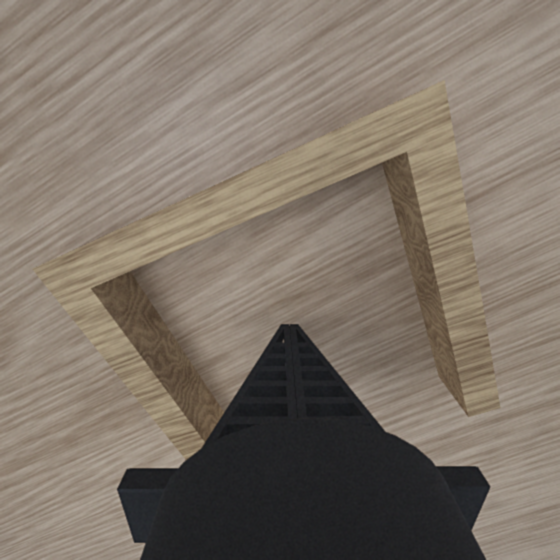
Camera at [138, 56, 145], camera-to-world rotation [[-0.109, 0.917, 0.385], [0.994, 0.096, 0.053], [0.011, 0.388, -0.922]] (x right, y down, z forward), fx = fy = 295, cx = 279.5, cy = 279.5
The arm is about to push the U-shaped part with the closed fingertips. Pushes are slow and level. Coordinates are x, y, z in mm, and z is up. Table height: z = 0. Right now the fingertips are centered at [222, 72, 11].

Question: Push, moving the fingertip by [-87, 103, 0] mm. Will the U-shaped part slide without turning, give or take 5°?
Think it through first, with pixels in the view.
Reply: The push goes from [289, 329] to [547, 181].
In the view, it goes mostly right.
The center of mass is at [276, 294].
The push's line passes below the center of mass.
Pushing right, below the center of mass, turns it counterclockwise.
Answer: No
